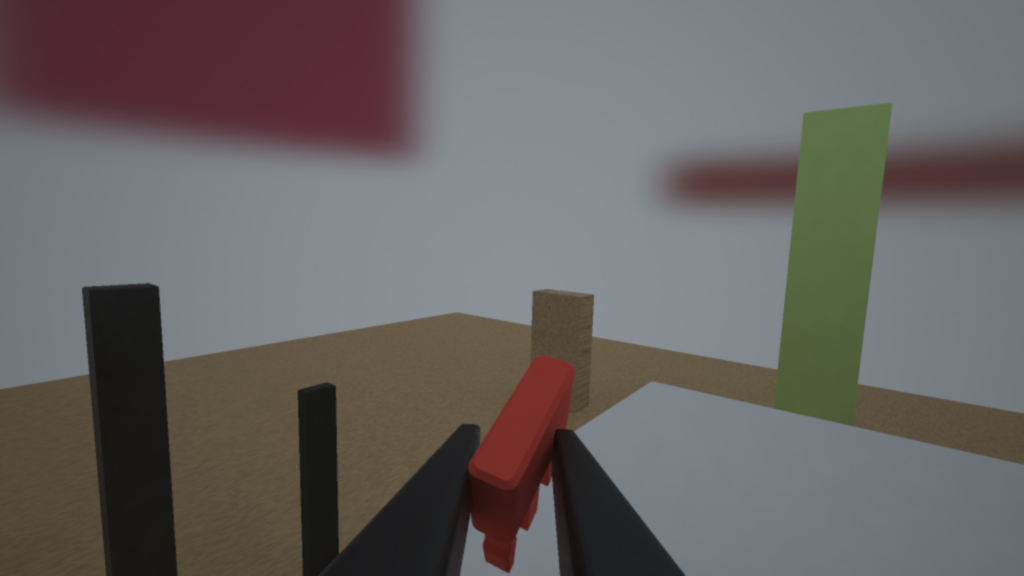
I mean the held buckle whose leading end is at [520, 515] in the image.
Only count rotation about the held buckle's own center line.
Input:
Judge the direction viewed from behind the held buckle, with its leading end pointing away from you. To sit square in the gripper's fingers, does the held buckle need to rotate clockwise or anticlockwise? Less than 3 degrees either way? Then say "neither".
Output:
Anticlockwise
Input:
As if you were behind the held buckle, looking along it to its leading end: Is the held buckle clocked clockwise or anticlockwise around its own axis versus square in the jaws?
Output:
Clockwise
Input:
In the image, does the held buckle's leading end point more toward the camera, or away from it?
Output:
Away
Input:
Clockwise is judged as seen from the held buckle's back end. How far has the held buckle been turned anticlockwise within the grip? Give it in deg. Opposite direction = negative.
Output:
-23
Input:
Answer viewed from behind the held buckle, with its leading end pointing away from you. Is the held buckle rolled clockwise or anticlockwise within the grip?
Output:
Clockwise
